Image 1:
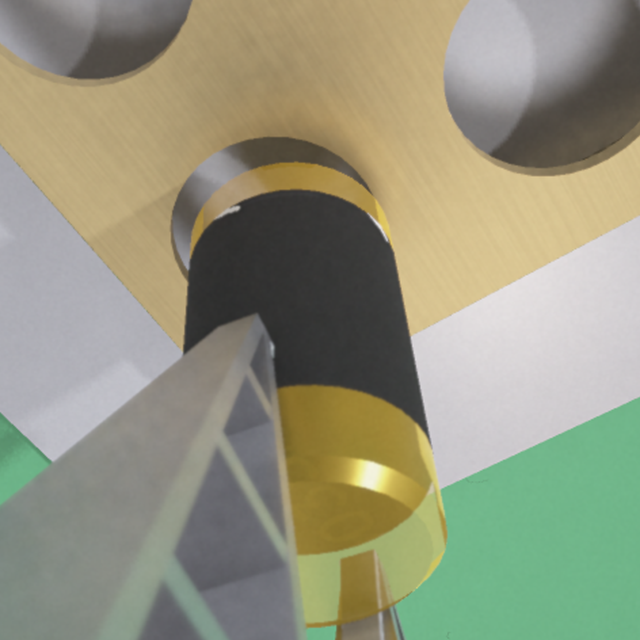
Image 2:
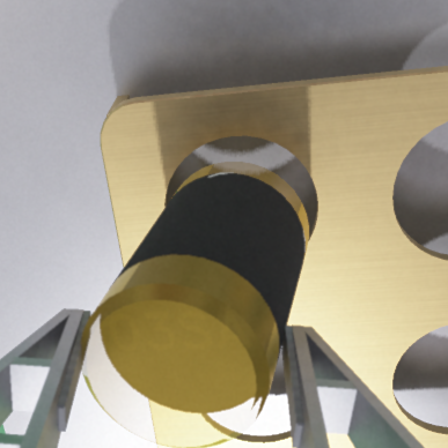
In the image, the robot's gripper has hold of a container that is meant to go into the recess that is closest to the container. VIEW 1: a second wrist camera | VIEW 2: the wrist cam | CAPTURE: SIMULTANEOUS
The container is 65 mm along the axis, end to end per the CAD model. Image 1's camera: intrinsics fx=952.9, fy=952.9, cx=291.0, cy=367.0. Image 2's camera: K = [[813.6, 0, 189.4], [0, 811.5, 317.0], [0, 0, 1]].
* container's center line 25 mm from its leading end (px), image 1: [296, 340]
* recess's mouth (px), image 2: [240, 210]
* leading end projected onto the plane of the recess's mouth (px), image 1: [290, 232]
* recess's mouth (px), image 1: [275, 237]
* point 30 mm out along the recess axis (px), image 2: [235, 268]
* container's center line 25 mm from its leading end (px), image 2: [217, 273]
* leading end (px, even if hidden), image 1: [290, 242]
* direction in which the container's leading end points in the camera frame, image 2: [0.23, -0.49, 0.84]
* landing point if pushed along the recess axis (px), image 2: [239, 220]
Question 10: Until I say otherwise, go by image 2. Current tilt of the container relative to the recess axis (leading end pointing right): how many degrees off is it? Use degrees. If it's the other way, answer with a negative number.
+8
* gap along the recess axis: 3.8 mm
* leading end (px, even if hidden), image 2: [238, 227]
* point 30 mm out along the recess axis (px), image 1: [272, 331]
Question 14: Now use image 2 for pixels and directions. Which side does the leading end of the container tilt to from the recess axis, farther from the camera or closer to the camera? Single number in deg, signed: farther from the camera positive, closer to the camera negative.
+1
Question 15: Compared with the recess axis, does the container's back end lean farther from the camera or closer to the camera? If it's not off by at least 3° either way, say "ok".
ok
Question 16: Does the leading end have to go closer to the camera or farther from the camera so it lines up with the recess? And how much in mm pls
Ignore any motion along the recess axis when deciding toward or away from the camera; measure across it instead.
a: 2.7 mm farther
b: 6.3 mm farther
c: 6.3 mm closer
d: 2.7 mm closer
d
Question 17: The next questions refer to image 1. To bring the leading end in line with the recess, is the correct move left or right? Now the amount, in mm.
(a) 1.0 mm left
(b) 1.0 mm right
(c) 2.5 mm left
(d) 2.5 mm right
c
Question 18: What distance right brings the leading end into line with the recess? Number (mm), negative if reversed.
-2.5
